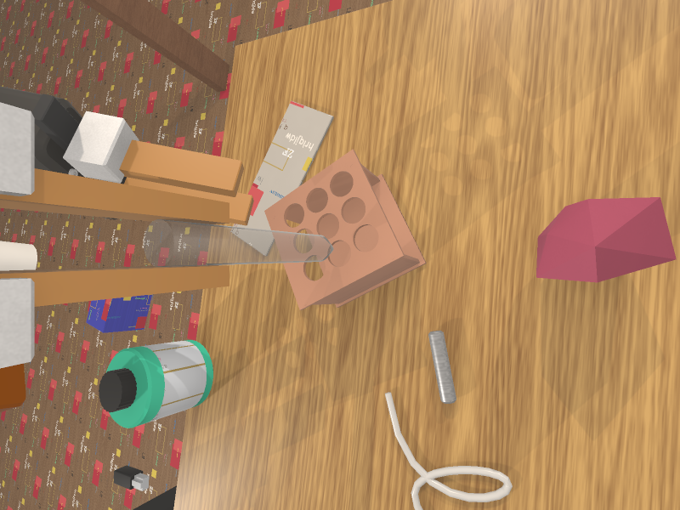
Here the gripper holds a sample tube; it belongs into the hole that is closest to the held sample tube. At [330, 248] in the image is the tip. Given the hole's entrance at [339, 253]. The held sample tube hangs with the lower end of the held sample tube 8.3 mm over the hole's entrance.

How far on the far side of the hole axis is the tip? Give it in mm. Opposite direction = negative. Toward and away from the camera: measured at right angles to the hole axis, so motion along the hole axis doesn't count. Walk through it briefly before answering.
Tip at [330, 248], hole at [339, 253]
Gap along the axis ≈ 8.3 mm
Pushed straight in, it lands at [337, 250]
Its miss has a component of 2.7 px away from the camera
Scale that way ≈ 1.36 px/mm
Offset = 2.7 / 1.36 = 2.0 mm
Answer: +2.0
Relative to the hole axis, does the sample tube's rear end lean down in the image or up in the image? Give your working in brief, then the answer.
Tip at [330, 248]
50 mm back along its center line: [281, 247]
If it were straight, that would be at [282, 236]
The difference has a component of 10.2 px down in the image
At about 2.0 px/mm, that's 10.2 / 2.0 = 5.1 mm
Its rear end leans asin(5.1 / 50) = 6° that way, so its tip points up in the image
Answer: down
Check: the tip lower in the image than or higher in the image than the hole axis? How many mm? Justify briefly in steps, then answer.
Tip at [330, 248], hole at [339, 253]
Gap along the axis ≈ 8.3 mm
Pushed straight in, it lands at [337, 250]
Its miss has a component of 2.7 px up in the image
Scale that way ≈ 1.55 px/mm
Offset = 2.7 / 1.55 = 1.7 mm
Answer: higher, 1.7 mm
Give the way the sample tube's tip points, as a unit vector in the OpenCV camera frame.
[0.47, 0.00, 0.88]
